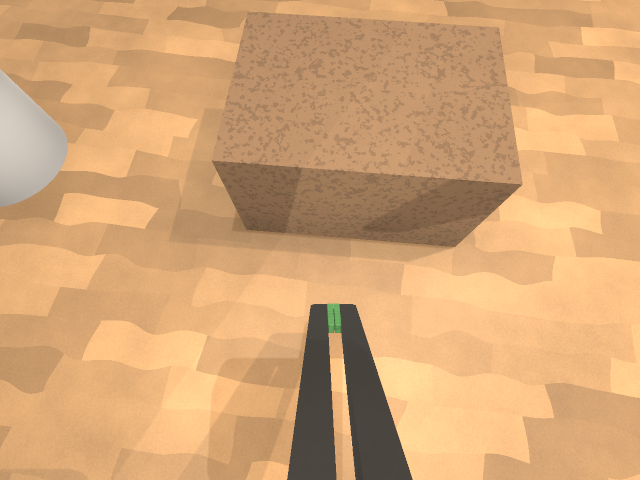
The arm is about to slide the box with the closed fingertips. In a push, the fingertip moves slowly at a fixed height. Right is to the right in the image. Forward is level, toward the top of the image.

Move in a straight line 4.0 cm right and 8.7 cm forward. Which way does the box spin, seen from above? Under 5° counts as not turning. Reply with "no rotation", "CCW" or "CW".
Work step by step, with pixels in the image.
The push goes from [333, 307] to [409, 133].
In the image, it goes mostly up.
The center of mass is at [359, 138]. Projected to the push's height, it's at [360, 134].
The push's line passes right of the center of mass.
Pushing up, right of the center of mass, turns it counterclockwise.
Answer: CCW

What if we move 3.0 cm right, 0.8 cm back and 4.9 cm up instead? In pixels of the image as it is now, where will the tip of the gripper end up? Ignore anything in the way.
[453, 303]

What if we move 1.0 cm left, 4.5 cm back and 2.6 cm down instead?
[308, 423]

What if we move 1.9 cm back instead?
[334, 356]
